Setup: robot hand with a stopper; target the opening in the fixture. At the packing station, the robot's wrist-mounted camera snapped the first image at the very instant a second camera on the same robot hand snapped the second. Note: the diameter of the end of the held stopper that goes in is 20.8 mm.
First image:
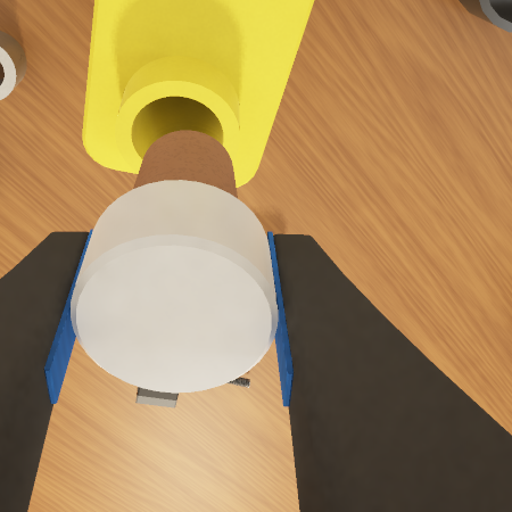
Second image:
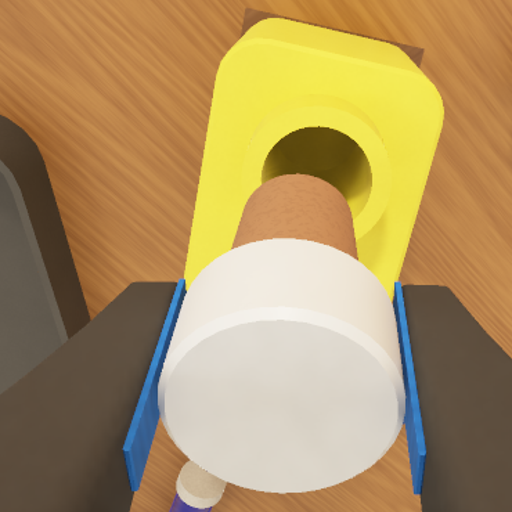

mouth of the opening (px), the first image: [177, 137]
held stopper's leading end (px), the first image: [187, 172]
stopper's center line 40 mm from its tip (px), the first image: [176, 299]
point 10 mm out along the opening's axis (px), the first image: [174, 162]
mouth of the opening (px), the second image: [316, 181]
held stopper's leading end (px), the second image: [297, 224]
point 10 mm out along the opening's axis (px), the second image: [316, 197]
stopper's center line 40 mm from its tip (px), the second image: [284, 381]
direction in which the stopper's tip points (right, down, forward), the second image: [0.01, -0.52, 0.85]
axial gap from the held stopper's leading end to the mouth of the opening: 17 mm
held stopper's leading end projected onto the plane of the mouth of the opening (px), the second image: [299, 193]
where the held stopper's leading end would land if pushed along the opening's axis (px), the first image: [191, 128]

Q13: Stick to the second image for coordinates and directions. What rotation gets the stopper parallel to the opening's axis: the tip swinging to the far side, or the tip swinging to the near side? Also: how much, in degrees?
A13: far side, 9°

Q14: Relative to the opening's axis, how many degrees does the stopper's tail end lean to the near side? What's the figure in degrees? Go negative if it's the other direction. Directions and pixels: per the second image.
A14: -9

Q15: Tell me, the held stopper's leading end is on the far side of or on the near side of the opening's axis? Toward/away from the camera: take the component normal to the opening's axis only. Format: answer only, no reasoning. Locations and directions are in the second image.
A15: far side

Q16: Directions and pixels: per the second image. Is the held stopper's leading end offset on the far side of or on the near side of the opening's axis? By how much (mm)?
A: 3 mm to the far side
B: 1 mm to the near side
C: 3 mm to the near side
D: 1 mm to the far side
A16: A

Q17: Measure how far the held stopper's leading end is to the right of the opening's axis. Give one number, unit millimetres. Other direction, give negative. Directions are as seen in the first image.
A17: 3

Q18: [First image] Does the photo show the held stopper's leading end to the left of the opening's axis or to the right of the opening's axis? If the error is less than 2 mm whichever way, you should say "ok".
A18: right

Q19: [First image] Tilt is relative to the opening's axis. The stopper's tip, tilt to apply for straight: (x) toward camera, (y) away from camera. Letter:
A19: x

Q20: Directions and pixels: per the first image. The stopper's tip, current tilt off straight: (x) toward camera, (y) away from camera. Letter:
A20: y
